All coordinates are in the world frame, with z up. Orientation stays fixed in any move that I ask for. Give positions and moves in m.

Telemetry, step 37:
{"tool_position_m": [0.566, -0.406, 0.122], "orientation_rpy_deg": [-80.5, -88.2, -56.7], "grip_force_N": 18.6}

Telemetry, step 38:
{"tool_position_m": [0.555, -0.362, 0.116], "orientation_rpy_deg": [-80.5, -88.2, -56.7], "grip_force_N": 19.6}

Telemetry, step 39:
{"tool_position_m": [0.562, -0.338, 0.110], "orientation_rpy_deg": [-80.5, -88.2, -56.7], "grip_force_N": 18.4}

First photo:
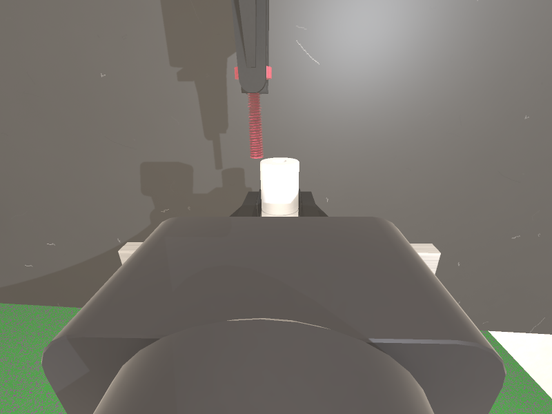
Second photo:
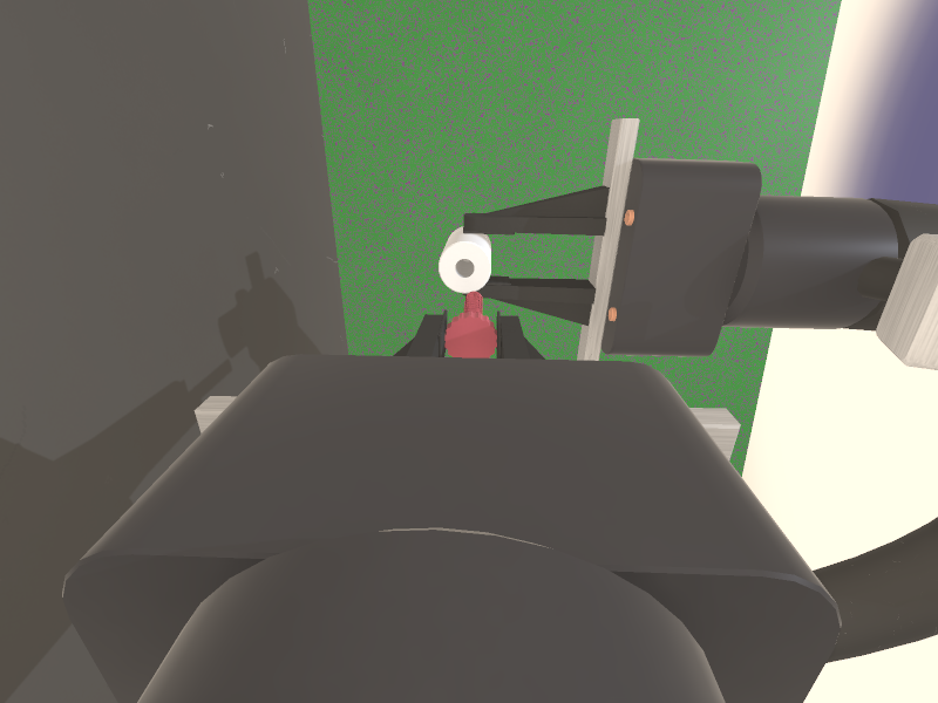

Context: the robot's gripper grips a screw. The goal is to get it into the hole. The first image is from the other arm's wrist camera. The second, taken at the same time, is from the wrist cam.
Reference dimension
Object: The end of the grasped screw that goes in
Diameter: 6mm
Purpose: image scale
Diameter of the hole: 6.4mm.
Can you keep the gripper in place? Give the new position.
[0.562, -0.338, 0.110]
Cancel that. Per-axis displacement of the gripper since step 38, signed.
[0.007, 0.024, -0.006]
